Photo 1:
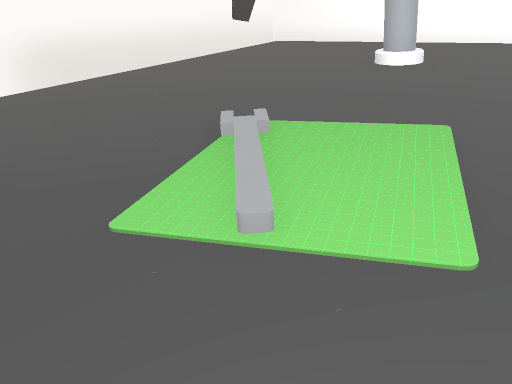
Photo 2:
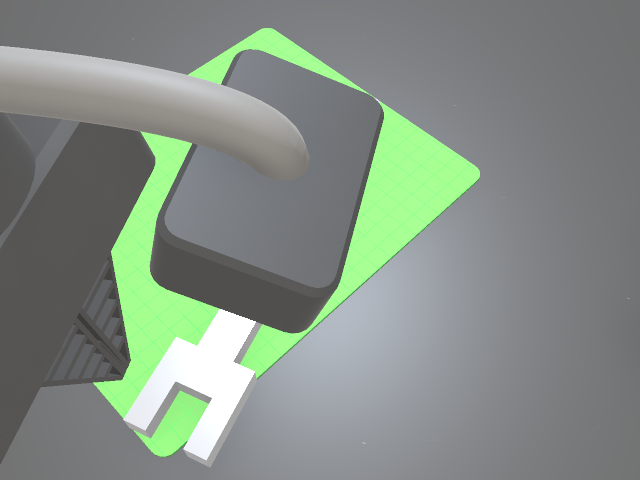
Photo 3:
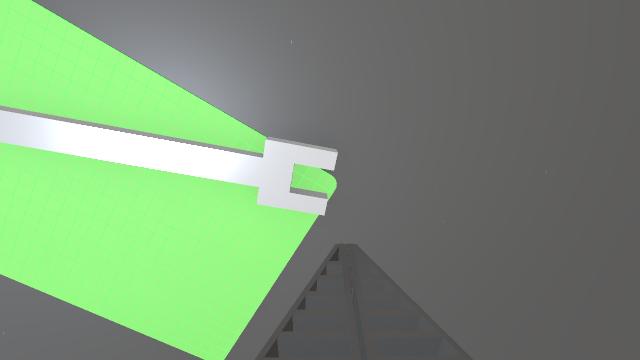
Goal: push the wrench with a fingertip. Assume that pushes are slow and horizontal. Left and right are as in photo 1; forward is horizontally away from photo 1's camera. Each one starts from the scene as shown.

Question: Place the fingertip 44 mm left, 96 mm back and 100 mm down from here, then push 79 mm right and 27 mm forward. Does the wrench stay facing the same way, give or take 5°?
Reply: No

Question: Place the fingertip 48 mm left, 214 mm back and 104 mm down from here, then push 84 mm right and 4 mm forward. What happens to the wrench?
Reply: It slides, and turns counterclockwise by about 20° (seen from above).
